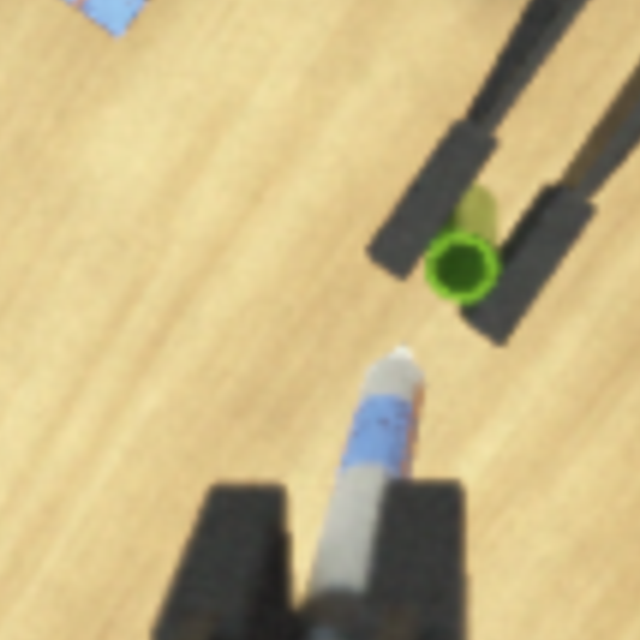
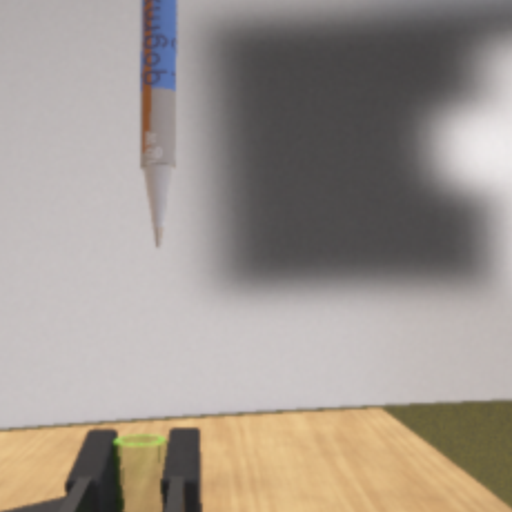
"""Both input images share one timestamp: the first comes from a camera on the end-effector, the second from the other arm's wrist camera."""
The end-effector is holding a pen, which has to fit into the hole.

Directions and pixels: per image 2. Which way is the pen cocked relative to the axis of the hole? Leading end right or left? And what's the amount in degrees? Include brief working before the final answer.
Leading end at [158, 248]
50 mm back along its center line: [158, 25]
If it were straight, that would be at [158, 26]
The difference has a component of 0.7 px right
At about 4.71 px/mm, that's 0.7 / 4.71 = 0.1 mm
Its back end leans asin(0.1 / 50) = 0° that way
Answer: 0°
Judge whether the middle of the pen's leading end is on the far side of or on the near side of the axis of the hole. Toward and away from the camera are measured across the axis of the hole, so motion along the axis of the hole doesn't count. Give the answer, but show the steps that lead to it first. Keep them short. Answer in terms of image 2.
Image 2: leading end at [158, 248], hole at [140, 439]
Image 1: leading end at [403, 347], hole at [460, 268]
Let g be the gap along the axis, d the offset away from image 2's camera, and s the offset to the right in image 2
s ≈ 4.6 mm
In image 2 it looks 39.4 mm out along the axis: 0.98 g + 0.2 d = 39.4
In image 1 it looks 11.1 mm out along the axis: 0.23 g + 0.91 d - 0.36 s = 11.1
Solving: g = 39.4 mm, d = 4.1 mm
Answer: Far side
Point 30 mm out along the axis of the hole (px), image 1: [453, 318]
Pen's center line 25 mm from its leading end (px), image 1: [390, 403]
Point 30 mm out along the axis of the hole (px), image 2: [136, 293]
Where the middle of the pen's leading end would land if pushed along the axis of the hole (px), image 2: [162, 434]
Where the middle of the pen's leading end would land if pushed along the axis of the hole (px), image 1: [419, 277]
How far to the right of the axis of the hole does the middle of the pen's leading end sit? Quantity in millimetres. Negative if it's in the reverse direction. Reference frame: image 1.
-6.2
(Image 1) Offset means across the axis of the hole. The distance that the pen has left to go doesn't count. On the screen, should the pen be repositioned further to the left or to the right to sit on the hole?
It should be repositioned further to the right.
